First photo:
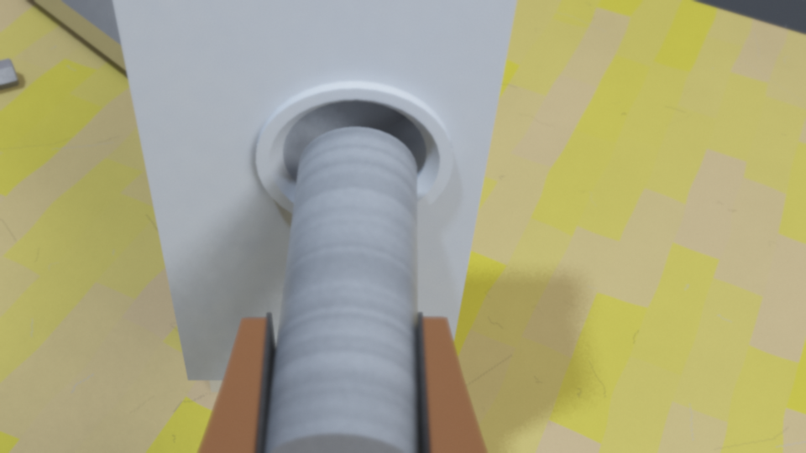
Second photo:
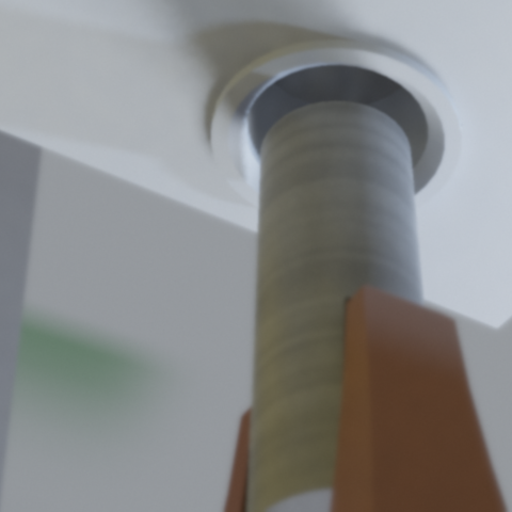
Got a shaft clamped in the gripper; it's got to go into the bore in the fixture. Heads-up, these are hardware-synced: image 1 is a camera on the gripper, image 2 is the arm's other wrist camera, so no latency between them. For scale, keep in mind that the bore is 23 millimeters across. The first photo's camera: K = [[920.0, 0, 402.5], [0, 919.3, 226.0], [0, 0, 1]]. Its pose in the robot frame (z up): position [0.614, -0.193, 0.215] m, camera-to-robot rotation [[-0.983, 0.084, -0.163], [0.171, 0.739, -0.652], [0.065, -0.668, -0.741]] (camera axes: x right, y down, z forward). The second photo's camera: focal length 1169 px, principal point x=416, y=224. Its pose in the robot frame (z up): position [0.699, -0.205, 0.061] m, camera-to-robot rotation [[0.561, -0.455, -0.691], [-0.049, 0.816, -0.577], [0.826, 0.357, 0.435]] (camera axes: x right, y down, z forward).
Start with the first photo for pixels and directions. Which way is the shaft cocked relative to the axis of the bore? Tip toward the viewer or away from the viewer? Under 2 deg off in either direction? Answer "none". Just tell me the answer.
none
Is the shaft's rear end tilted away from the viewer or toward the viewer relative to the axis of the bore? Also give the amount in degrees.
Toward, 1.0 deg
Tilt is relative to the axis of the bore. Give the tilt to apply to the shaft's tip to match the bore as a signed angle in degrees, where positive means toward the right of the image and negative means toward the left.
-2.2°
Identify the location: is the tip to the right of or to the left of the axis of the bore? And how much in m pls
0.000 m
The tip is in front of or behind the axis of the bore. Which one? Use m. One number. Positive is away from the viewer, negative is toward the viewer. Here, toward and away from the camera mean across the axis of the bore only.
0.000
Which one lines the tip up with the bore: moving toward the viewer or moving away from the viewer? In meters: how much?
0.000 m
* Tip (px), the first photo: x=357, y=172
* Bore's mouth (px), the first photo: x=354, y=164
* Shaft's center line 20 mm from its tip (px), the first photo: x=352, y=269
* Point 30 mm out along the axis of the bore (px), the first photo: x=354, y=317
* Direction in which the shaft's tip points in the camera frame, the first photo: [0.01, -0.73, 0.68]
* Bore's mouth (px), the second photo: x=337, y=145
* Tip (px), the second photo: x=335, y=158
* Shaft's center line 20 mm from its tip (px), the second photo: x=339, y=280
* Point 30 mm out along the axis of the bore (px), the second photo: x=333, y=340
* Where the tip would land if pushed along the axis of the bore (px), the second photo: x=336, y=148
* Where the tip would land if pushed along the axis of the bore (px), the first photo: x=357, y=164
